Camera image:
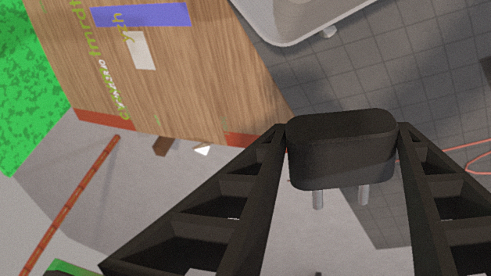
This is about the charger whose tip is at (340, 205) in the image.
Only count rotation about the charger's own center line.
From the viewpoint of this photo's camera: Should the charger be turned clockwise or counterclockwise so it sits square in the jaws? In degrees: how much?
10° clockwise
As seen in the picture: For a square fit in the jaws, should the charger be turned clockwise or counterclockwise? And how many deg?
10° clockwise
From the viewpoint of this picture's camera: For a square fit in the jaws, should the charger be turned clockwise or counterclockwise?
Clockwise
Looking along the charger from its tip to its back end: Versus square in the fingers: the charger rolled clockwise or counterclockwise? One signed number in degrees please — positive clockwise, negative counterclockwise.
10
